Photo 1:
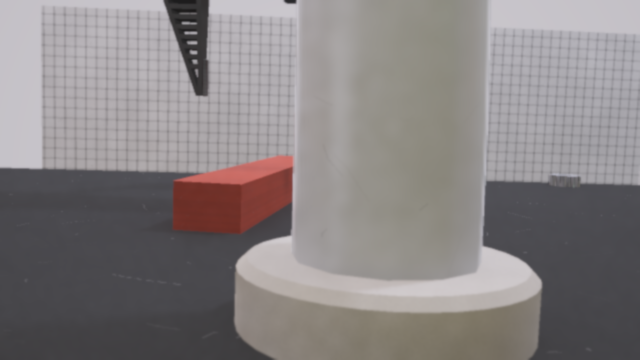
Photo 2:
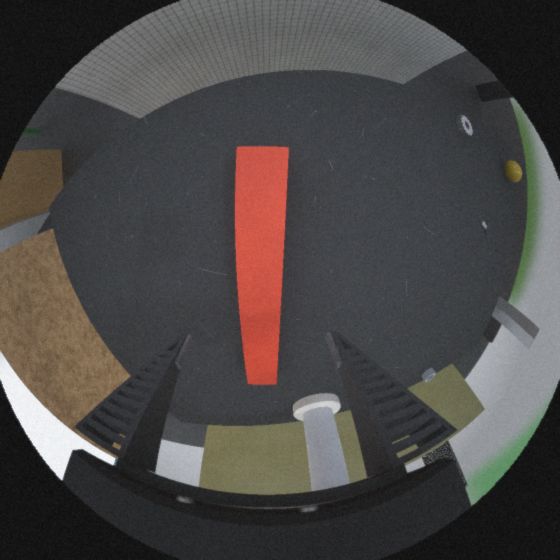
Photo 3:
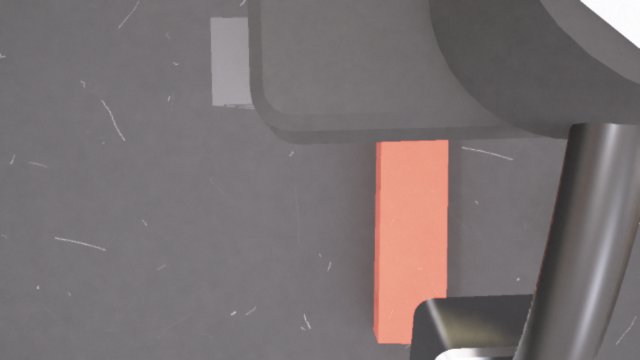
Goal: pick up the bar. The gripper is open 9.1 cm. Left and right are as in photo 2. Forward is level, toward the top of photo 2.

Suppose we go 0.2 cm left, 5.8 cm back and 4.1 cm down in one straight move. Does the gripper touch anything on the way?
No
